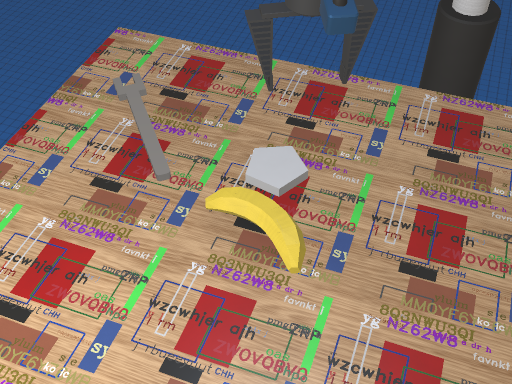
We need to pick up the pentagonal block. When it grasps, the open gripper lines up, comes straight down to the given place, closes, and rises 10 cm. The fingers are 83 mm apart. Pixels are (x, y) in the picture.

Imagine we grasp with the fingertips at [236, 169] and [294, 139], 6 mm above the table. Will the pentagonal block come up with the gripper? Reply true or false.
false
